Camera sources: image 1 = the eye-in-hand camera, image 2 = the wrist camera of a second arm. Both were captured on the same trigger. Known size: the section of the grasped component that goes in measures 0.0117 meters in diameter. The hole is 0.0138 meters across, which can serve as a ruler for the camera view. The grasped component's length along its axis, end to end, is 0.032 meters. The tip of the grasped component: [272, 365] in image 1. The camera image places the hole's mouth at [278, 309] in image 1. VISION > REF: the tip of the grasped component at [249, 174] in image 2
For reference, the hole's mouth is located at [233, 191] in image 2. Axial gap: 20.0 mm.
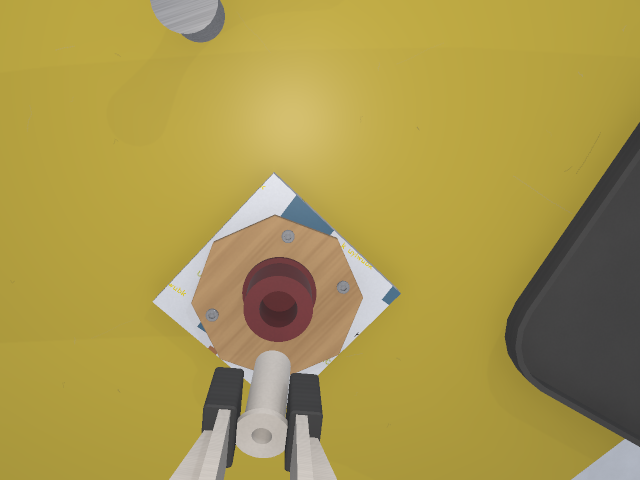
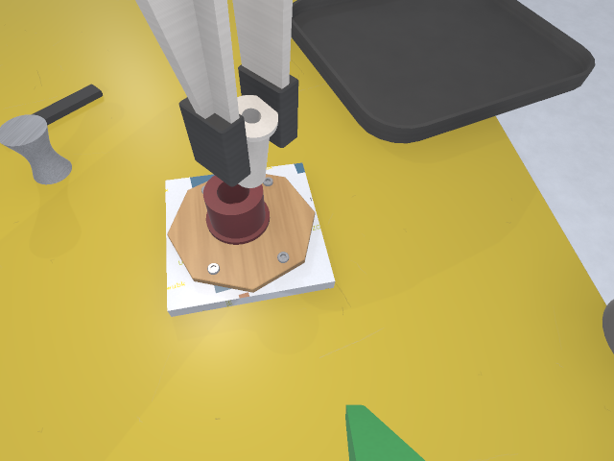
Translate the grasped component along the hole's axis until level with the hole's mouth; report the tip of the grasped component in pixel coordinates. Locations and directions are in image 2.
[253, 206]
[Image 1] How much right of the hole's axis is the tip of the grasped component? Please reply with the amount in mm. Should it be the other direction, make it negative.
-0.5
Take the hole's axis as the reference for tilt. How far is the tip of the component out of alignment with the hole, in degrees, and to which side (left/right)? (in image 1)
3 degrees, right
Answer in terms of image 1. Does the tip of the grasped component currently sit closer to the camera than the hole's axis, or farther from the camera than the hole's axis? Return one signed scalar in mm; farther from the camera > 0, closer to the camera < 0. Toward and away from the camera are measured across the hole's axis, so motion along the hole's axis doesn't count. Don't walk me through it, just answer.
12.3
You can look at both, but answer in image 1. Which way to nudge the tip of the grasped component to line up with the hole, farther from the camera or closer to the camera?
Closer
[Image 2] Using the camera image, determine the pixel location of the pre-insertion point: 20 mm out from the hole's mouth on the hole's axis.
[226, 157]
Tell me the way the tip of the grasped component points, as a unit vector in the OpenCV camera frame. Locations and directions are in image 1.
[0.01, -0.39, 0.92]
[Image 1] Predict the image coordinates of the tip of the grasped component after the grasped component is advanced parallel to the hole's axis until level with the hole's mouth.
[274, 341]
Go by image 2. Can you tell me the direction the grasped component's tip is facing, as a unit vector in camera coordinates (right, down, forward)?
[-0.15, 0.41, 0.90]
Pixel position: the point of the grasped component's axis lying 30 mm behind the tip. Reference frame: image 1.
[262, 430]
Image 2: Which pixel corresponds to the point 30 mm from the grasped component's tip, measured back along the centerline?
[251, 120]
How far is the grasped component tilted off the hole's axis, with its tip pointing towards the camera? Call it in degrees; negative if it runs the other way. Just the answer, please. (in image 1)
11
